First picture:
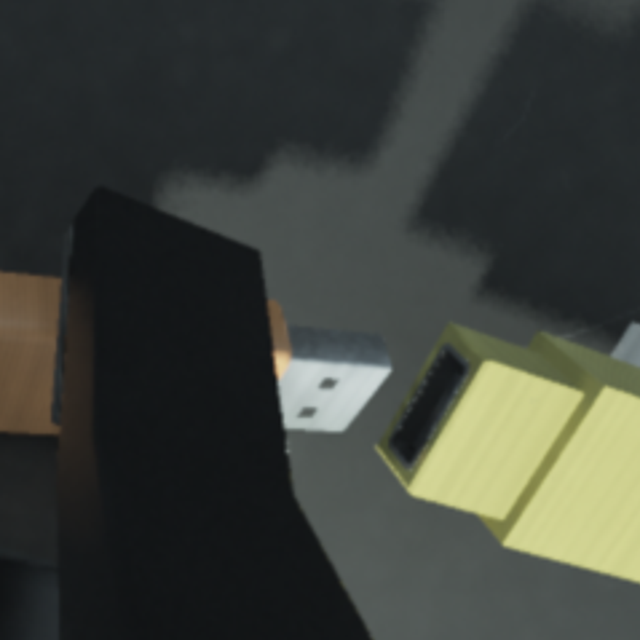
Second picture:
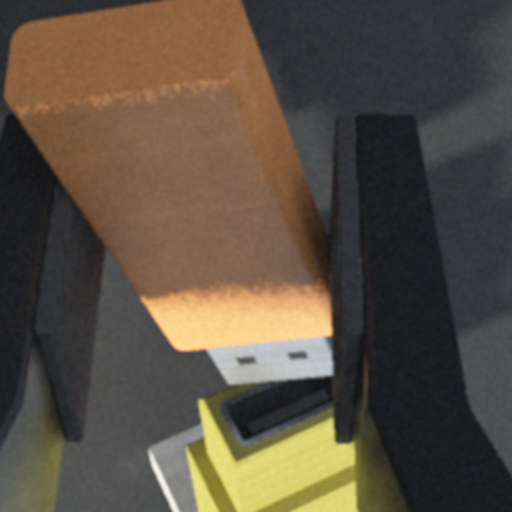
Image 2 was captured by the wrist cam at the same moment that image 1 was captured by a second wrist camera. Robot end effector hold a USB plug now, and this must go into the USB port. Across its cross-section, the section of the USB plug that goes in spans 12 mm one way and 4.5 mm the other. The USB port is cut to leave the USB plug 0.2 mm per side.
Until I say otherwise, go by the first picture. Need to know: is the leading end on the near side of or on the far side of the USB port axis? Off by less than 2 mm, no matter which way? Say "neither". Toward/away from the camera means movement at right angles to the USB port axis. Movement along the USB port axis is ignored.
neither
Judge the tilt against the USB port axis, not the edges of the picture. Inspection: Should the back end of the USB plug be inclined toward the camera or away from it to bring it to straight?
The back end should be inclined 4° toward the camera.
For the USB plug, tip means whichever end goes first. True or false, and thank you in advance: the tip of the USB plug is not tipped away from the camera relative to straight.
True
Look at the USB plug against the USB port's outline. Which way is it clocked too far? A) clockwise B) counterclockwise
A
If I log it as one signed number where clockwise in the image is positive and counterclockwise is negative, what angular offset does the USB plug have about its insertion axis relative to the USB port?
27°
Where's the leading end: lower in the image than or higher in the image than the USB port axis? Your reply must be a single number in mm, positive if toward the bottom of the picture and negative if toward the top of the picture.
-0.2
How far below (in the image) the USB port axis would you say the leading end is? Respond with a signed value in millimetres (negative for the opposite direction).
-0.2
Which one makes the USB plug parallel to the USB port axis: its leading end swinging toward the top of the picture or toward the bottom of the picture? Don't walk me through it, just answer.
down
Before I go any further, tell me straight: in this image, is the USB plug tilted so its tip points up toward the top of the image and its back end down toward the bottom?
Yes
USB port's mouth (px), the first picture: (427, 406)
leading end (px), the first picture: (362, 384)
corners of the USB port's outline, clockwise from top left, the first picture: (445, 347), (467, 368), (409, 465), (390, 441)
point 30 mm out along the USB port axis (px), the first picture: (182, 329)
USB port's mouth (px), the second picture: (284, 401)
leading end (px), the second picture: (283, 360)
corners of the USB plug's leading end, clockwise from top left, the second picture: (228, 346), (339, 335), (340, 375), (228, 385)
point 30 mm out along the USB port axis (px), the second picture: (275, 241)
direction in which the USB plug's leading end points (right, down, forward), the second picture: [0.23, 0.51, 0.83]
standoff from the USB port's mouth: 8.6 mm
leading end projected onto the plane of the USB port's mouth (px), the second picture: (286, 400)
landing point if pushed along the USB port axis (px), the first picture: (428, 404)
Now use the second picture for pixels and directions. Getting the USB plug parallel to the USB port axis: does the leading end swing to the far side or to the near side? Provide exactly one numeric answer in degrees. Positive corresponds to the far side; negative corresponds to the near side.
-5
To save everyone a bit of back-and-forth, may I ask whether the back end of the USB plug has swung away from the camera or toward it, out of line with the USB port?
Toward
